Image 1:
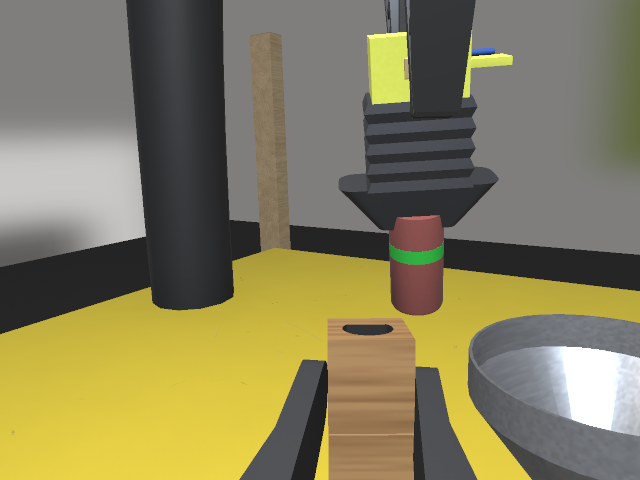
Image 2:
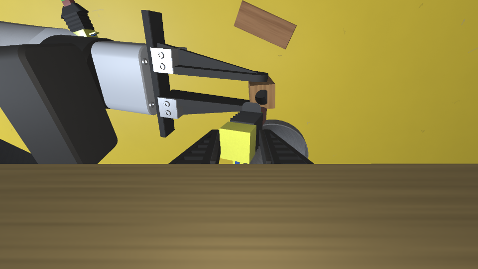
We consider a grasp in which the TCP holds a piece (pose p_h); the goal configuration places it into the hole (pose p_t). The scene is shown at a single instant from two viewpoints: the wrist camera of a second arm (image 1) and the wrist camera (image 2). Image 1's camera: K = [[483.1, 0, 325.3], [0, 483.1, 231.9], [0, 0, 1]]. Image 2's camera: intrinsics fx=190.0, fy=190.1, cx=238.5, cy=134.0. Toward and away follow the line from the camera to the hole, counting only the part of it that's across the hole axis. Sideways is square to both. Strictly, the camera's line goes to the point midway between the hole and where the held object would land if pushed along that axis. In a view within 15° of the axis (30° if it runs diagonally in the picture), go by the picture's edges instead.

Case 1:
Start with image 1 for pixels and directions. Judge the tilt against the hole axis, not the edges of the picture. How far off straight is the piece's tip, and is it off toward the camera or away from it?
20°, away from the camera
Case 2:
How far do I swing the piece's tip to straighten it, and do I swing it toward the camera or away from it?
20°, toward the camera
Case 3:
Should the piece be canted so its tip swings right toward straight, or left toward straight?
Left
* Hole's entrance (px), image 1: (367, 328)
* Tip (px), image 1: (416, 302)
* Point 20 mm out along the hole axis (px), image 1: (367, 237)
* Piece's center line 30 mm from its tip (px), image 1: (415, 167)
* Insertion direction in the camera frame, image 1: [0.01, 1.00, 0.07]
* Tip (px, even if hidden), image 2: (262, 114)
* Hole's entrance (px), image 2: (262, 97)
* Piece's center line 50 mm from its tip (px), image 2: (237, 142)
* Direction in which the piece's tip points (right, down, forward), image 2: [0.35, -0.37, 0.86]
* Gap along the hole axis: 6.0 mm
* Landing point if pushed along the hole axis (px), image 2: (261, 111)
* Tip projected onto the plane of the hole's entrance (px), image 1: (416, 329)
